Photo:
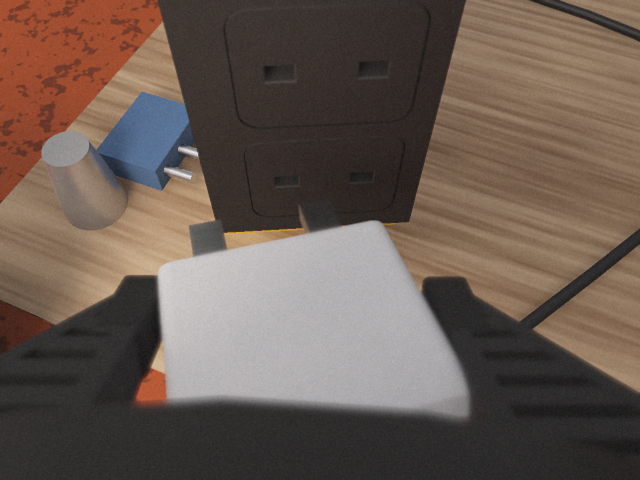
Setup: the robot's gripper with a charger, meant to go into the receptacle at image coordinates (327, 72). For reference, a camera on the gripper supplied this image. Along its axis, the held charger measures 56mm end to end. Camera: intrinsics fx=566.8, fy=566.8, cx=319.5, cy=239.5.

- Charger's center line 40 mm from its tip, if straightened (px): (265, 419)
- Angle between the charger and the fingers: 21°

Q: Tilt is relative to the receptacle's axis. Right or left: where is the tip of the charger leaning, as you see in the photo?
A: left

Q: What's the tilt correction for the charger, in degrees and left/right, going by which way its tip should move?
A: 11° right

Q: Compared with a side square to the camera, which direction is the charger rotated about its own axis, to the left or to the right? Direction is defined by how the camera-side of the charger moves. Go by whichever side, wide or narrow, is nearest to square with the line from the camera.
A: Right
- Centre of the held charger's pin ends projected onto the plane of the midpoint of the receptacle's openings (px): (257, 86)

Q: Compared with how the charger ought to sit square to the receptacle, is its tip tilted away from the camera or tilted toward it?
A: Away from the camera

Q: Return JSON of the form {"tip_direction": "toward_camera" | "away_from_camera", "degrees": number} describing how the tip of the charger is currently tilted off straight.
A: {"tip_direction": "away_from_camera", "degrees": 17}
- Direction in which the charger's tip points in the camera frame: [-0.26, -0.63, 0.73]
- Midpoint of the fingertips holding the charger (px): (295, 298)
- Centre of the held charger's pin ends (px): (260, 217)

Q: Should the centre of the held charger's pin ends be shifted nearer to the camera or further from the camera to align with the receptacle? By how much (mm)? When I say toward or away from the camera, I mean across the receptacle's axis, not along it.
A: Nearer, 3 mm

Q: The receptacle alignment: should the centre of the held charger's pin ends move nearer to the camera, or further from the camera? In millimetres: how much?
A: Nearer, 3 mm
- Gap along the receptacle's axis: 38 mm
